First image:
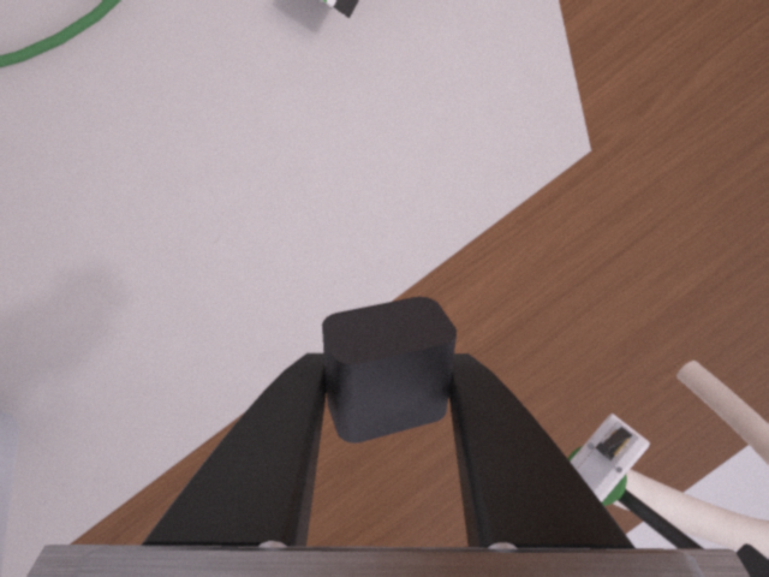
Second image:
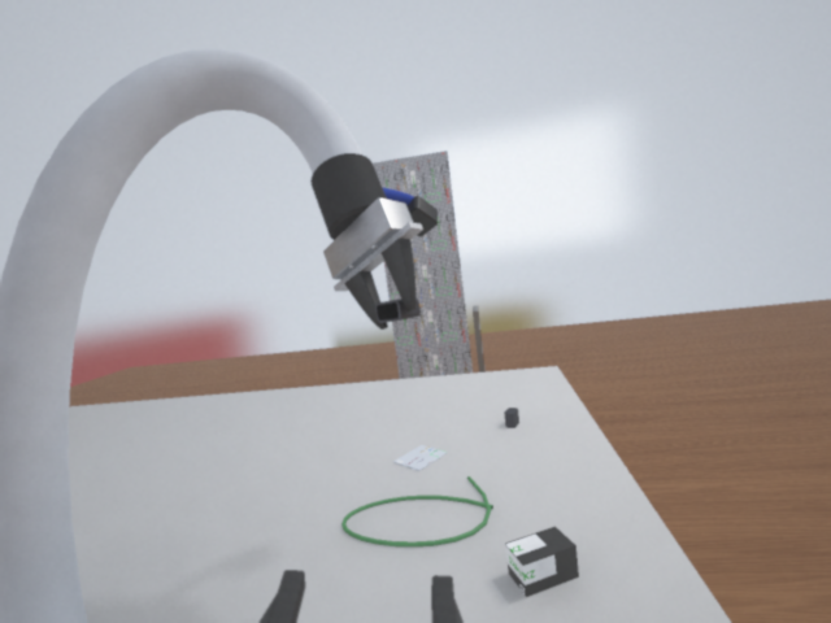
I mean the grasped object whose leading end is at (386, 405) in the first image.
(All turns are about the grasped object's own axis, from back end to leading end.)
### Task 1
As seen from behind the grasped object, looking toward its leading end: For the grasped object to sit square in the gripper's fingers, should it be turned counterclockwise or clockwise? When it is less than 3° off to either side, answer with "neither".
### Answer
clockwise
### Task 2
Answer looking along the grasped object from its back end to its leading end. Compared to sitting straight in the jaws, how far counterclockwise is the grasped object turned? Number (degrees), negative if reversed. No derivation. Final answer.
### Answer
20
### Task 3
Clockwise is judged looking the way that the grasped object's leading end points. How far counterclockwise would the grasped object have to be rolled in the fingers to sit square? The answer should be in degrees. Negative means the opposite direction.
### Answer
-20
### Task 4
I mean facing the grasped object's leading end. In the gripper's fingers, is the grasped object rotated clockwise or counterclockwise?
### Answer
clockwise
